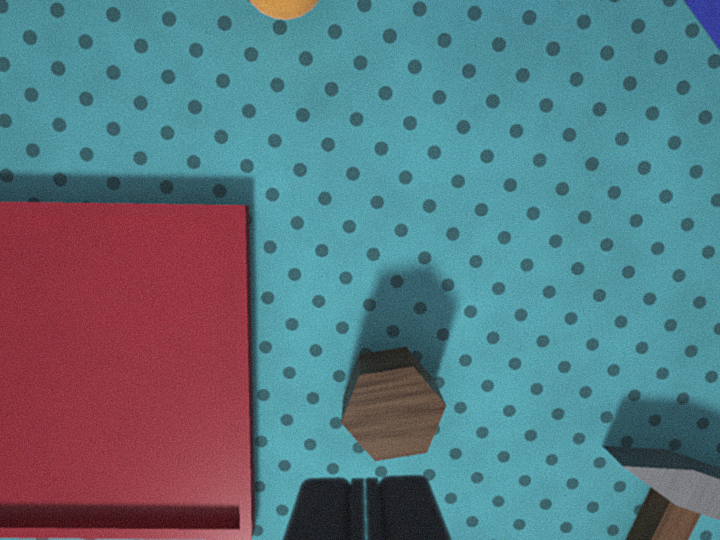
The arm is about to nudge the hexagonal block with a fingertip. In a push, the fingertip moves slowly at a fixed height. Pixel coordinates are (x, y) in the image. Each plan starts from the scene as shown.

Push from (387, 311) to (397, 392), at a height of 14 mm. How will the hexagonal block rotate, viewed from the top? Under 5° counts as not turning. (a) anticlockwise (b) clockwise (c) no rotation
b

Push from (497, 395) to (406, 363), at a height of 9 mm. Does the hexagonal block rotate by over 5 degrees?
Yes.

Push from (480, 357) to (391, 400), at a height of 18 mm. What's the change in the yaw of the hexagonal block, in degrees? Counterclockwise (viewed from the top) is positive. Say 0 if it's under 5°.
0
